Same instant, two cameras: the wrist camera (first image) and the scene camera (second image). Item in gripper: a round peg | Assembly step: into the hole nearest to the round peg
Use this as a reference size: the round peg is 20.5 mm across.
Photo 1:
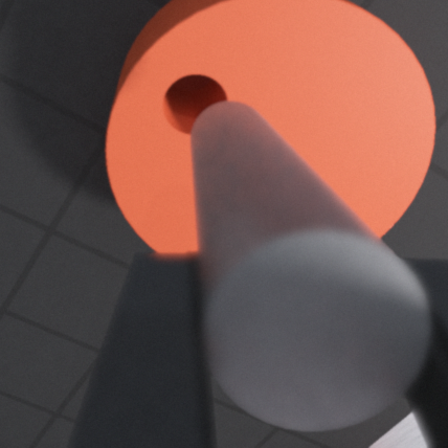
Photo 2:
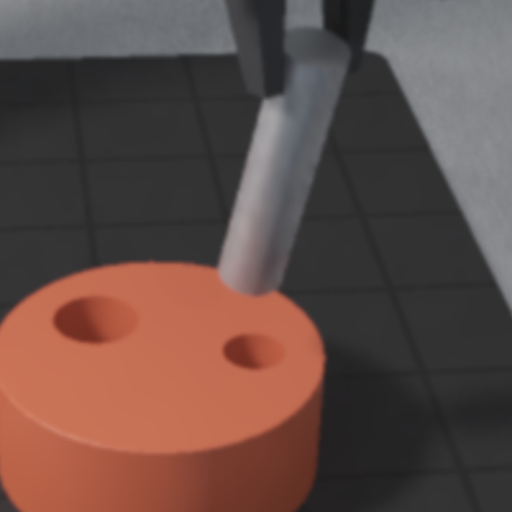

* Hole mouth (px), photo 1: (195, 105)
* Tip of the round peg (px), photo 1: (229, 139)
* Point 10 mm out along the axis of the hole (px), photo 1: (196, 117)
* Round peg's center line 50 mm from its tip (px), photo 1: (256, 201)
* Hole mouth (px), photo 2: (253, 351)
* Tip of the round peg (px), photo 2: (249, 274)
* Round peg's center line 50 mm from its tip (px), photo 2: (284, 153)
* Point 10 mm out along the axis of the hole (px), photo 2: (255, 326)
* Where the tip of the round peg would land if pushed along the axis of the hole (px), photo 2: (245, 364)
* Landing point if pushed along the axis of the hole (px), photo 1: (217, 92)

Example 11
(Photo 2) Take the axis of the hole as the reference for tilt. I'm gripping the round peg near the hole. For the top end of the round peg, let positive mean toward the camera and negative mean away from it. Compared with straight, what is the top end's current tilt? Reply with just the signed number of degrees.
9.4

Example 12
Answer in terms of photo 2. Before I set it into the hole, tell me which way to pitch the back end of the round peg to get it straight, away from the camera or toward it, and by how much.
Away from the camera by 9.4°

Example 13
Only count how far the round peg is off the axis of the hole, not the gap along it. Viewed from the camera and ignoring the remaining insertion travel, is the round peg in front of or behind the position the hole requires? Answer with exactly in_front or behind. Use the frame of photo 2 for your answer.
in_front

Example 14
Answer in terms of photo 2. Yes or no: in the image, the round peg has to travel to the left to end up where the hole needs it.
No

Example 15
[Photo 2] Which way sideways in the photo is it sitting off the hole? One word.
left

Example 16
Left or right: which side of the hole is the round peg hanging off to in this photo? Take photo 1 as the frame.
right

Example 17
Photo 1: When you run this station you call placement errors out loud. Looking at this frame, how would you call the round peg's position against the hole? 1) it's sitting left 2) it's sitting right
2
